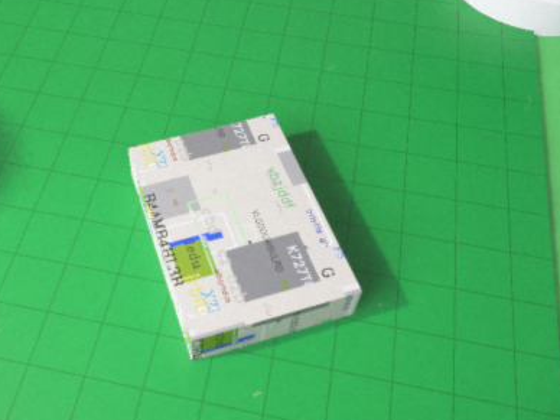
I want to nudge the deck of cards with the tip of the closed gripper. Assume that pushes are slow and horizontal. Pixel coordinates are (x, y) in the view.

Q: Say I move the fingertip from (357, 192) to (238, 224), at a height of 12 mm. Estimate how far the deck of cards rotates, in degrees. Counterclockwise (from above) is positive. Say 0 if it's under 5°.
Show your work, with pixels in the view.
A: In the view, it goes mostly left.
The center of mass is at (235, 227). Projected to the push's height, it's at (236, 223).
The push's line passes through the center of mass.
Pushing left, through the center of mass, slides it with almost no turn.
Answer: 0
